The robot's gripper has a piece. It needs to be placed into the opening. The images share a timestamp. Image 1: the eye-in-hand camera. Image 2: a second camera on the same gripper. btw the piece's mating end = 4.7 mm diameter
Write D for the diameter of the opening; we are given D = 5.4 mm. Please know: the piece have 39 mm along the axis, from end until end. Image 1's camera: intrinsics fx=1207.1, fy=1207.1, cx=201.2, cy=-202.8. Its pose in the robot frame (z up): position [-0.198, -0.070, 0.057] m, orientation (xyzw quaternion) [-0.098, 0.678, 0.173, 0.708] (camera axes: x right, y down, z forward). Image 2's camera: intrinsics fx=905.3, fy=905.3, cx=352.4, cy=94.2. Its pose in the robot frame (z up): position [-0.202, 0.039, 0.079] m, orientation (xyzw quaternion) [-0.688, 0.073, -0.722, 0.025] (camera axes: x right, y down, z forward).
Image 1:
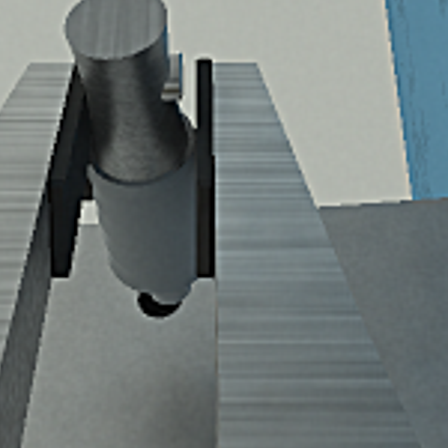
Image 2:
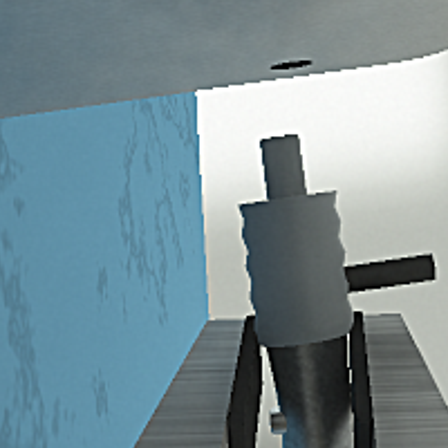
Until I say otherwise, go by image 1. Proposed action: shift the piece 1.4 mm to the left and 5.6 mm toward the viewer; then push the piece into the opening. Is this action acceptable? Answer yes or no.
No. That move goes the wrong way. Shift the piece 1.4 mm to the left and 5.6 mm away from the viewer. Then push it straight in.
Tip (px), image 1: (170, 286)
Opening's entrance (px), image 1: (160, 297)
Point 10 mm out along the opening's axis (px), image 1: (148, 242)
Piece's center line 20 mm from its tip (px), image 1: (145, 163)
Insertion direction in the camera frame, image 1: [0.11, 0.83, 0.54]
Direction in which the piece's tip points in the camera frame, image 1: [0.11, 0.83, 0.54]
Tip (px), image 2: (279, 137)
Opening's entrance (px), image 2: (291, 65)
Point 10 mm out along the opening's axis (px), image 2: (302, 144)
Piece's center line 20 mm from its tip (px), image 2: (302, 309)
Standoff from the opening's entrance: 9.1 mm
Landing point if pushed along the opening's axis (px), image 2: (268, 61)
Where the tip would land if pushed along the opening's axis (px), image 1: (181, 336)
